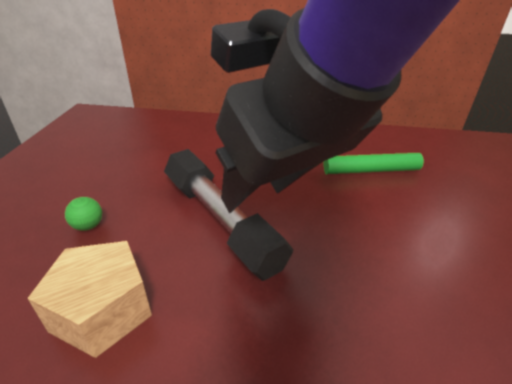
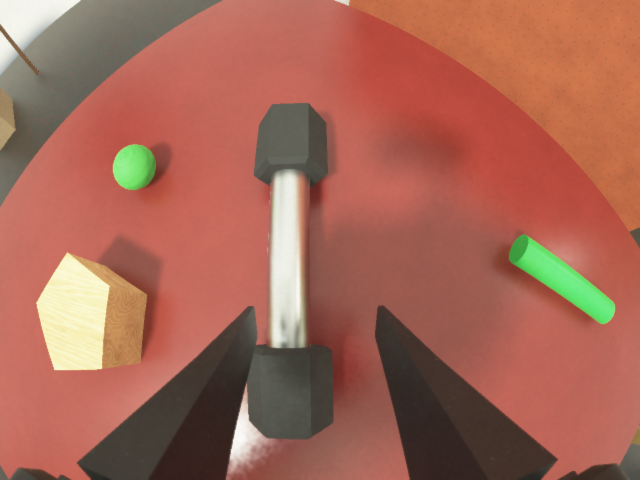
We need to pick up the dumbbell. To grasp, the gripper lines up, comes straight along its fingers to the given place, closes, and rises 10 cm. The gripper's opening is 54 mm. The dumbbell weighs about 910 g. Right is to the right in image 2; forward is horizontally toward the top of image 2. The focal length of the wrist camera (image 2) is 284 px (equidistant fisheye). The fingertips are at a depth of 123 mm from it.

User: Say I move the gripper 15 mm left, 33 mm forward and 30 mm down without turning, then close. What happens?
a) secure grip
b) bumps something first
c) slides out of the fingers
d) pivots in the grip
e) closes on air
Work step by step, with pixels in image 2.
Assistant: Open fingertips: (243, 263) and (337, 263)
Their height above the table: 19 mm
Way in: clear.
The fingers overlap it by 20 mm from their tips.
Width at the pads: 23 mm
Once gripped, the pads press on it head-on.
Weight: about 910 g
Center of mass: (288, 256)
The pads can hold that.
Answer: a
